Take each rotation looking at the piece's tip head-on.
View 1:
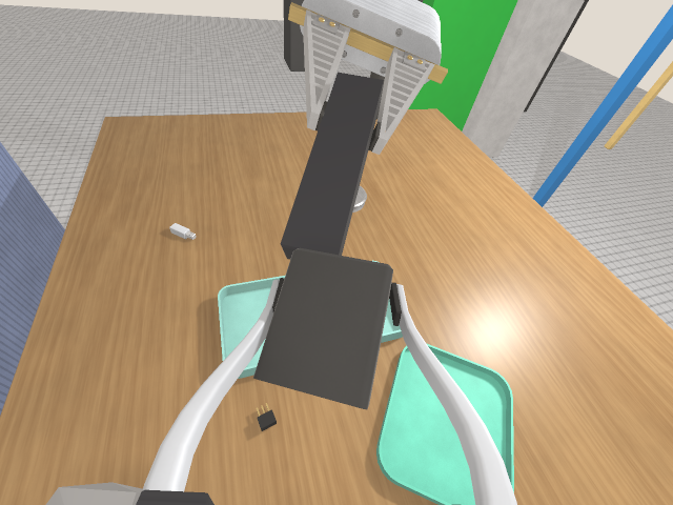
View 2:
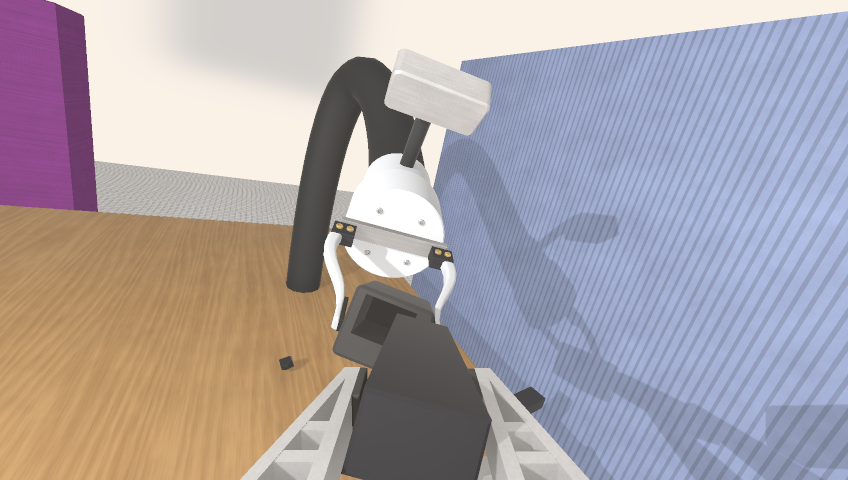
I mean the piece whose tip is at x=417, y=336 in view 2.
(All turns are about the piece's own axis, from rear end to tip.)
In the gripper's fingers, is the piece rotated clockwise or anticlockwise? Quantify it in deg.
14 degrees anticlockwise
